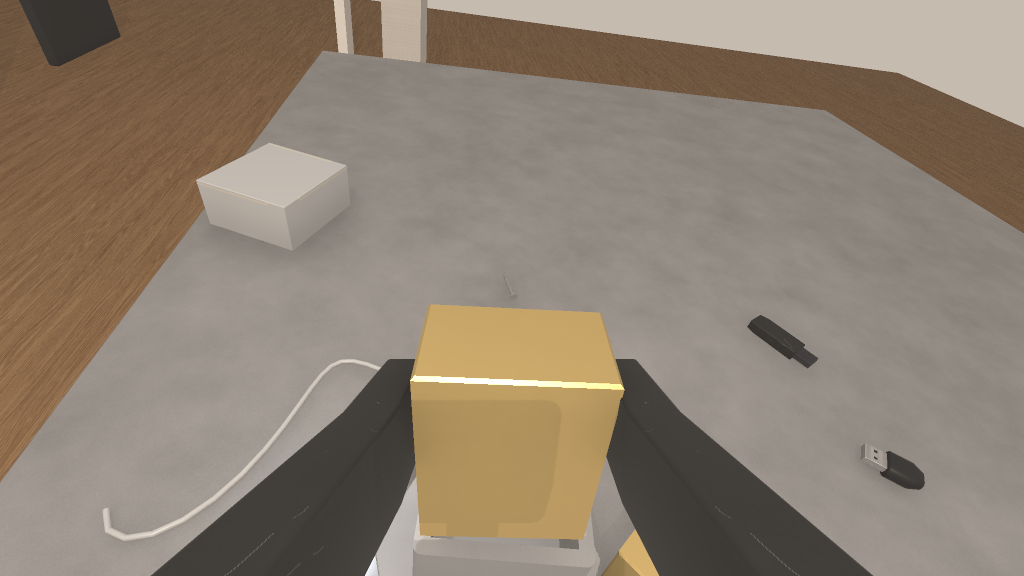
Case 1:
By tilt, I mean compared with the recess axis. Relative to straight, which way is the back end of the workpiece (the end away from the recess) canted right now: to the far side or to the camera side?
Far side
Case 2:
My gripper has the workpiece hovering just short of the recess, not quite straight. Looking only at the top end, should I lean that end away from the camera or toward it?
Toward the camera.
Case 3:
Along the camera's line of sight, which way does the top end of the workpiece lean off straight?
Away from the camera
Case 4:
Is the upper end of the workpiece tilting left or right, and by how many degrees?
Left, 6 degrees
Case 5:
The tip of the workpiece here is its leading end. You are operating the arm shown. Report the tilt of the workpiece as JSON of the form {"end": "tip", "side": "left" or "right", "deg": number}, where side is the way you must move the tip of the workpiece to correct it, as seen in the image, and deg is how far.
{"end": "tip", "side": "left", "deg": 6}
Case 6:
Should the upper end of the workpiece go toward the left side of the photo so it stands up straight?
No
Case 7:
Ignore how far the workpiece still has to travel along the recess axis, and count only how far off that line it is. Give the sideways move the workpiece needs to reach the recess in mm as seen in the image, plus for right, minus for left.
+1.9 mm
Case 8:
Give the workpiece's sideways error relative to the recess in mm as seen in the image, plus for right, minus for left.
-1.9 mm
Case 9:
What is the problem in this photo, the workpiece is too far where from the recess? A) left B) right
A
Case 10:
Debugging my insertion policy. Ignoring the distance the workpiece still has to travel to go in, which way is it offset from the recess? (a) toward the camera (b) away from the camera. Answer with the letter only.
a
